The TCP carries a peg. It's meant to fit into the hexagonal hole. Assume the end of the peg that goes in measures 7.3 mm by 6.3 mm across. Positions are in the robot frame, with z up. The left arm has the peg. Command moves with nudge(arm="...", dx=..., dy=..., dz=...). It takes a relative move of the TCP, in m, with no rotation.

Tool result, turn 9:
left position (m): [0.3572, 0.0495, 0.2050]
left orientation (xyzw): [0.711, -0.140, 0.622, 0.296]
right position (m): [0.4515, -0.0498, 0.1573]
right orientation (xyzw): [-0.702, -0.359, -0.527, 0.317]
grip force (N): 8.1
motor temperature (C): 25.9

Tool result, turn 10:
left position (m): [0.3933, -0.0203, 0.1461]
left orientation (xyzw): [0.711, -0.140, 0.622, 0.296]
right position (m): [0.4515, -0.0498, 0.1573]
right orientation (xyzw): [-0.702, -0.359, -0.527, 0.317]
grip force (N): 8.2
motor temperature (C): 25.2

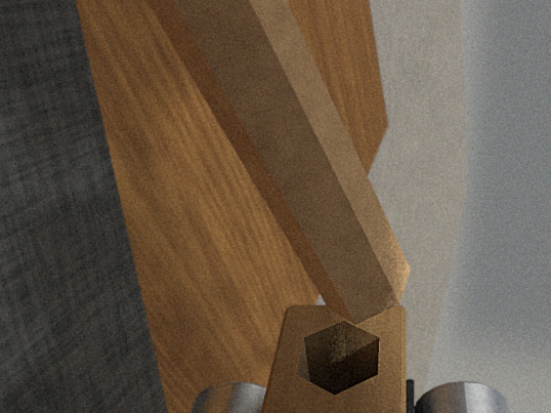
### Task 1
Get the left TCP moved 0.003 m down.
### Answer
nudge(arm="left", dx=0.0000, dy=0.0000, dz=-0.0030)
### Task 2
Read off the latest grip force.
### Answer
8.2 N
